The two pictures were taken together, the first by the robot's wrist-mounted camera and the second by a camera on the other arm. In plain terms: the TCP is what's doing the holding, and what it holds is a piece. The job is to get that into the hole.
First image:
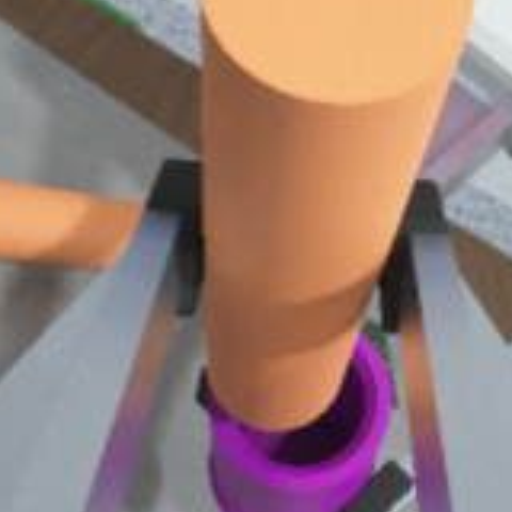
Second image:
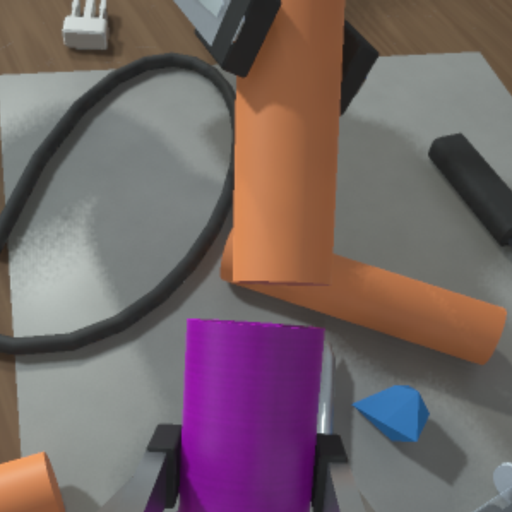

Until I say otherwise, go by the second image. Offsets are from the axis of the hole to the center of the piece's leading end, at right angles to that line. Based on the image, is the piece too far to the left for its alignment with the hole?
No

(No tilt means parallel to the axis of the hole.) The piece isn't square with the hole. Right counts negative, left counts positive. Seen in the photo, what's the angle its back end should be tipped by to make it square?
-2°

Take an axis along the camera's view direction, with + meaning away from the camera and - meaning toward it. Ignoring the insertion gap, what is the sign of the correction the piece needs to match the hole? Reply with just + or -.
-

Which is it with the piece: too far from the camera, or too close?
Too far from the camera, 1.2 mm.

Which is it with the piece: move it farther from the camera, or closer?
Move it closer to the camera, 1.2 mm.
